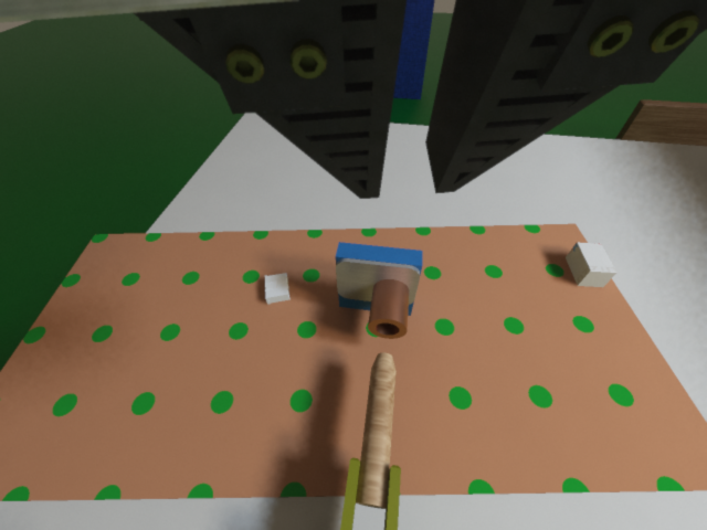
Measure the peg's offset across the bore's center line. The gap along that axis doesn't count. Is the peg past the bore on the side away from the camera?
Yes
